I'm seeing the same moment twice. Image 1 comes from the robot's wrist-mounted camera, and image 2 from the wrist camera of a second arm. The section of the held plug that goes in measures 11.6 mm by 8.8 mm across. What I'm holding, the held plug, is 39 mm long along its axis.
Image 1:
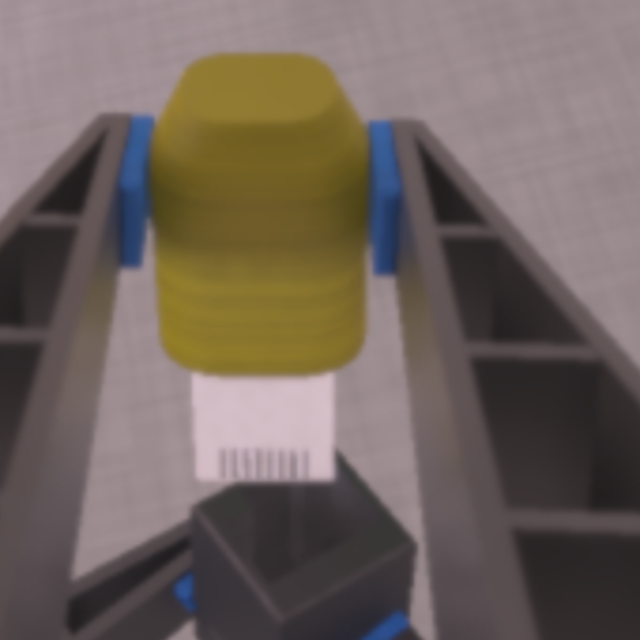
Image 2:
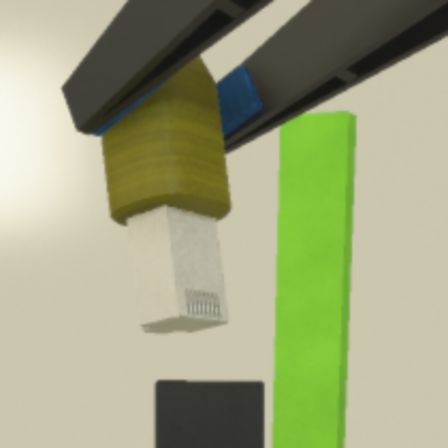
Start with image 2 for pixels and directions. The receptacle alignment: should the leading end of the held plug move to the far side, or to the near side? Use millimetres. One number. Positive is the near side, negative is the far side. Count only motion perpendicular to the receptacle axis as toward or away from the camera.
-1.8
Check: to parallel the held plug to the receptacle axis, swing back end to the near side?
Yes
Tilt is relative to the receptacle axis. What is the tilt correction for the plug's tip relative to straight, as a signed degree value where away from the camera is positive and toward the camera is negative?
+3°
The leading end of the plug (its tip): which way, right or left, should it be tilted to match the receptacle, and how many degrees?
Left, 7°
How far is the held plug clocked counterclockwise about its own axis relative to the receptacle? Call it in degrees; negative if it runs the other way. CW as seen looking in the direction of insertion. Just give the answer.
-35
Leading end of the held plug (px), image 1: (265, 453)
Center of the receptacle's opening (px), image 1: (303, 522)
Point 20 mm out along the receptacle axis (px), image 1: (309, 383)
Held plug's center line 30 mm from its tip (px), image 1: (258, 183)
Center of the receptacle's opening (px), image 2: (209, 384)
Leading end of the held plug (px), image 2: (185, 325)
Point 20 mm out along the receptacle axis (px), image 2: (211, 237)
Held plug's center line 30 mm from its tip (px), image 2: (159, 110)
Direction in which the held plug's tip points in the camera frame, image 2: [0.11, 0.99, -0.08]
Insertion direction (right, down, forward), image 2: [-0.01, 1.00, -0.02]
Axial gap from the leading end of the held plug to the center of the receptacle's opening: 7.8 mm
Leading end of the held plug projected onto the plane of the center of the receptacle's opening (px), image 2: (184, 382)
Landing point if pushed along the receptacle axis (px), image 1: (264, 504)
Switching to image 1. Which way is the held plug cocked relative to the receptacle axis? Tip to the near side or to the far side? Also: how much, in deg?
Near side, 8°
